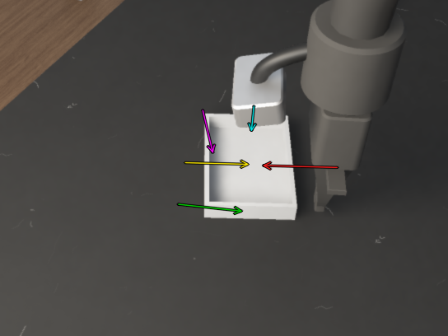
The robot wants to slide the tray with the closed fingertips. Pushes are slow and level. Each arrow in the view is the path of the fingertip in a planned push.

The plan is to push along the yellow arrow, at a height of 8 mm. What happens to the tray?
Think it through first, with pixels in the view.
The push goes from (185, 162) to (247, 164).
In the view, it goes mostly right.
The center of mass is at (247, 166).
The push's line passes through the center of mass.
Pushing right, through the center of mass, slides it with almost no turn.
Answer: It slides along with almost no turn.
